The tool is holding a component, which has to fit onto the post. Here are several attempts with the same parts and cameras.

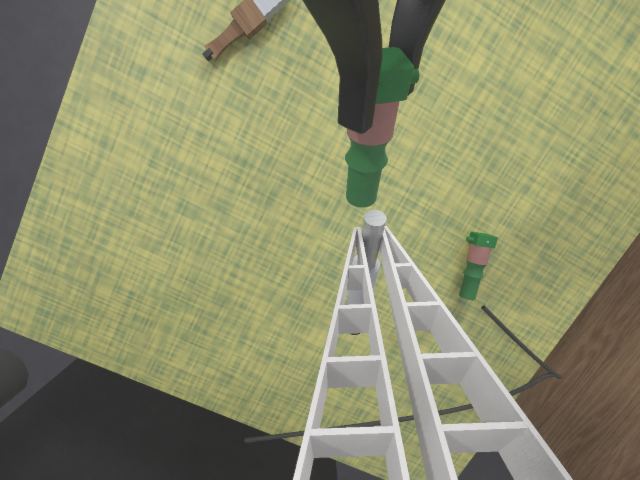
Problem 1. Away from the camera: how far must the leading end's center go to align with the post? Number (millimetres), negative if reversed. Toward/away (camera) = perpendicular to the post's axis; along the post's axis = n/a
-10.6
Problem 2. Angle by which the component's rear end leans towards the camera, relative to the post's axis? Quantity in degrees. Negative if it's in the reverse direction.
0
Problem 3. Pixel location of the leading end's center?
[361, 197]
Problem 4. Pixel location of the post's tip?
[375, 217]
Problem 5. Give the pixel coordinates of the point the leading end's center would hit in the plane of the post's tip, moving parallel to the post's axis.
[360, 200]
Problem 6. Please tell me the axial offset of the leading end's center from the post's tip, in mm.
2.1

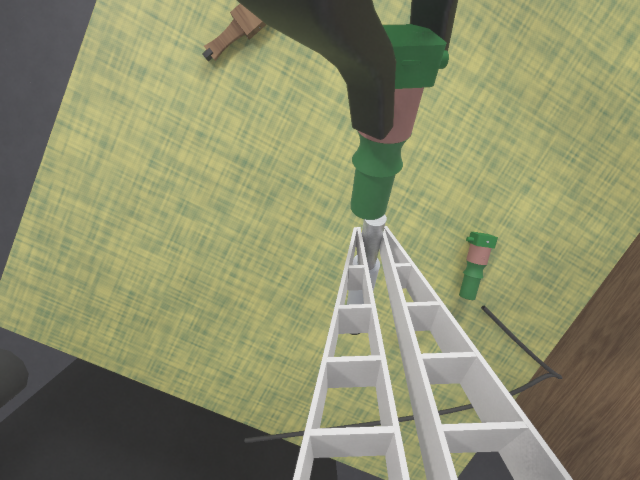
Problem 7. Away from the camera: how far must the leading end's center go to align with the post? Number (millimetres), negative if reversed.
9.5
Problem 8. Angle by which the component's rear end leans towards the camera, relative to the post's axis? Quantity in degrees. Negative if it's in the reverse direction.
-3
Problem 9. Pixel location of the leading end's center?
[368, 207]
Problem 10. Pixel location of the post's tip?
[375, 217]
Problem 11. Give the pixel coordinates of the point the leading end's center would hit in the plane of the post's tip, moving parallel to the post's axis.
[364, 231]
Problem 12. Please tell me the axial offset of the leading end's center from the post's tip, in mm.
15.7

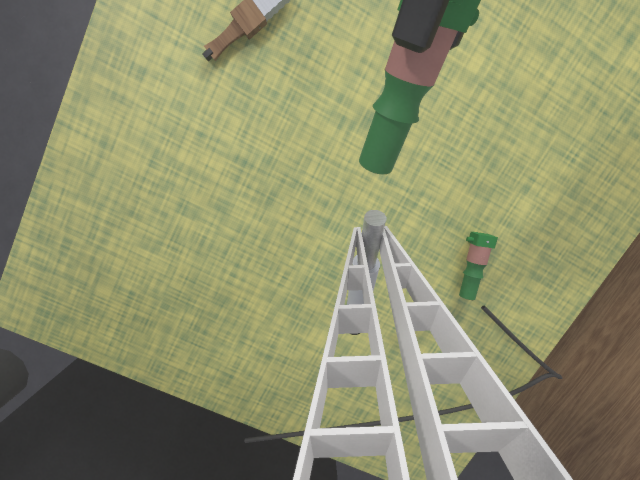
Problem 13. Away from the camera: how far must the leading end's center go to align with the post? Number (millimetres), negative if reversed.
-8.2
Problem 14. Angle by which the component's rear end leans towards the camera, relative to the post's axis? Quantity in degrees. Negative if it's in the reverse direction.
-13
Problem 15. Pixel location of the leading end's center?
[375, 165]
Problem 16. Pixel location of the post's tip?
[375, 217]
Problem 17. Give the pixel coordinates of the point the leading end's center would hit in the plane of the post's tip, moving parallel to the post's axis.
[368, 204]
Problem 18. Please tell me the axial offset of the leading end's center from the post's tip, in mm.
24.5

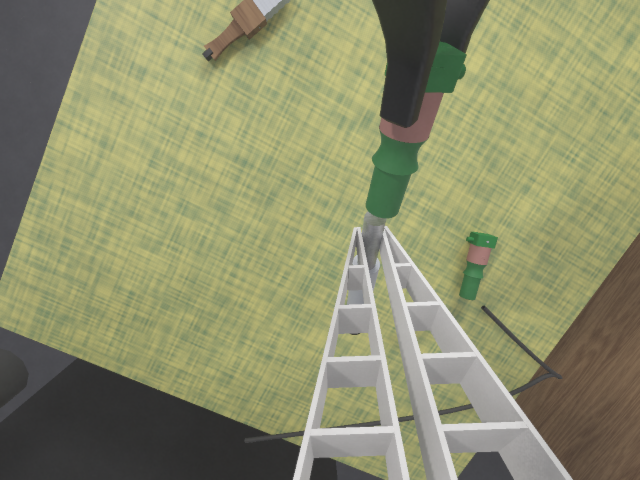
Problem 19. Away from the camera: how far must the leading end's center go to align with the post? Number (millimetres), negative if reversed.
1.6
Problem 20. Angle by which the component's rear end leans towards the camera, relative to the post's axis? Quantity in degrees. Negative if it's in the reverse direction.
-9
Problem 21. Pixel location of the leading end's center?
[381, 208]
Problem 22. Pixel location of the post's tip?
[375, 217]
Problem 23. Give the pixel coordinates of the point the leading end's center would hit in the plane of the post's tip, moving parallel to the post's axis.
[379, 221]
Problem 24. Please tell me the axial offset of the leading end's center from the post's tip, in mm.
9.0

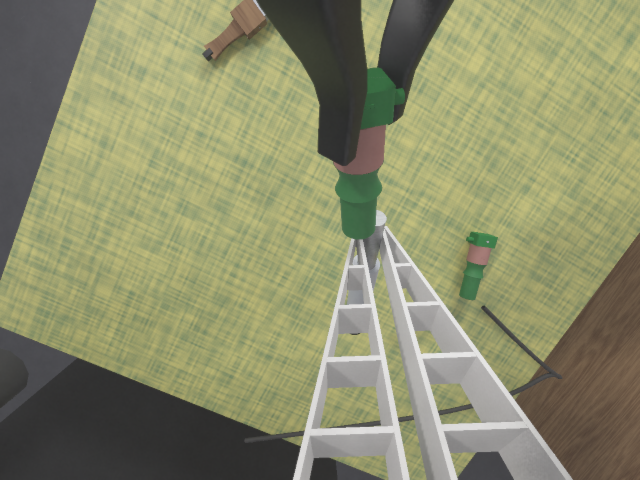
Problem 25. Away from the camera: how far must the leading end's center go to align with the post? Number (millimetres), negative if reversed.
10.3
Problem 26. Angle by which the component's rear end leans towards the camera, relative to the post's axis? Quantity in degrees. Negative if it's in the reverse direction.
-2
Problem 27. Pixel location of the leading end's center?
[358, 227]
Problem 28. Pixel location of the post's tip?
[375, 217]
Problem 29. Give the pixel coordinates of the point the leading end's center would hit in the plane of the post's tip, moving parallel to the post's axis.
[358, 231]
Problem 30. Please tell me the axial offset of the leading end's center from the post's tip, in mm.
2.8

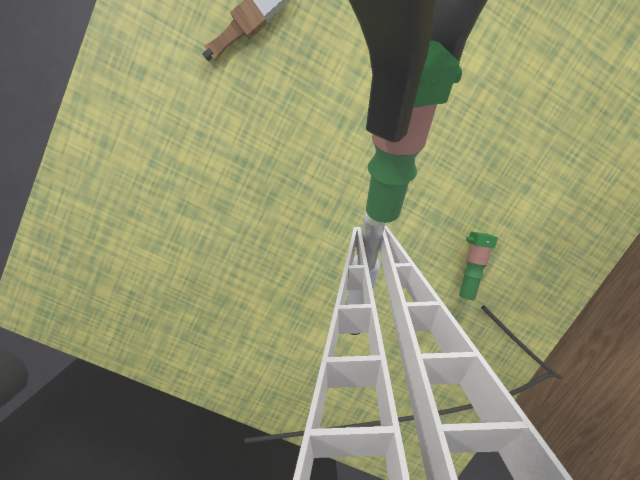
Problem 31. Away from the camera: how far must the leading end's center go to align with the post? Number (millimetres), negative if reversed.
4.2
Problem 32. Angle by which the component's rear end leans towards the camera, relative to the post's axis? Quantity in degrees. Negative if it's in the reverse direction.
0
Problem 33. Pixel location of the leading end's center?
[382, 210]
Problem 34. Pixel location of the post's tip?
[375, 217]
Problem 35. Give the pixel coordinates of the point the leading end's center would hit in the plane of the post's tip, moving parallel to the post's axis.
[379, 225]
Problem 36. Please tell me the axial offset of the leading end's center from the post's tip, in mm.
10.3

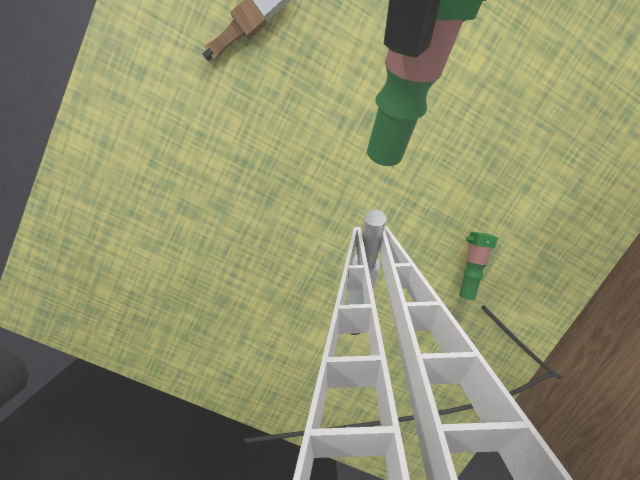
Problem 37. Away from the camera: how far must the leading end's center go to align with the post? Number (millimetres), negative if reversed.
-8.7
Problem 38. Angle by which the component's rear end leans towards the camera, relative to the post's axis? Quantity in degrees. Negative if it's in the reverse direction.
3
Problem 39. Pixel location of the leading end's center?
[384, 154]
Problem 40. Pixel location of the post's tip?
[375, 217]
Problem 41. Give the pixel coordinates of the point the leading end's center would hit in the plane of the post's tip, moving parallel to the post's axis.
[374, 204]
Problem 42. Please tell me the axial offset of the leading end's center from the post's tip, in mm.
30.6

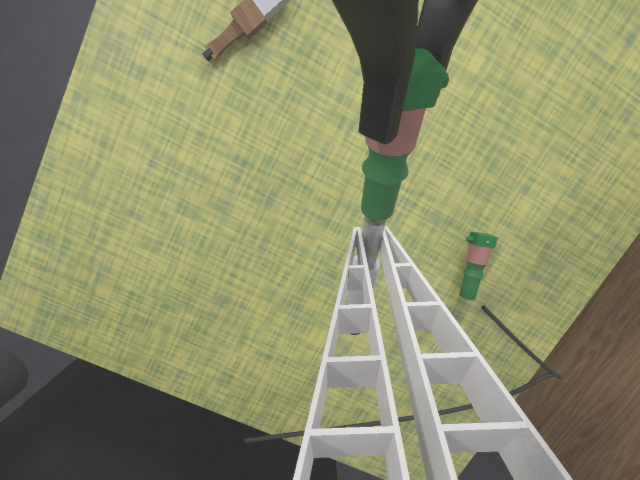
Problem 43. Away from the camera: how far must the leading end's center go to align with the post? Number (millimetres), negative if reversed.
0.0
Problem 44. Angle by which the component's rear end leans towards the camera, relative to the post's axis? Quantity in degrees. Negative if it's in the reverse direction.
0
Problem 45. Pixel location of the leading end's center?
[377, 208]
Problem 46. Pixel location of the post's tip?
[375, 217]
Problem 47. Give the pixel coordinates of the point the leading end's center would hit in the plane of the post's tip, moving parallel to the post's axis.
[375, 217]
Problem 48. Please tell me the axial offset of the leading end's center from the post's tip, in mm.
6.3
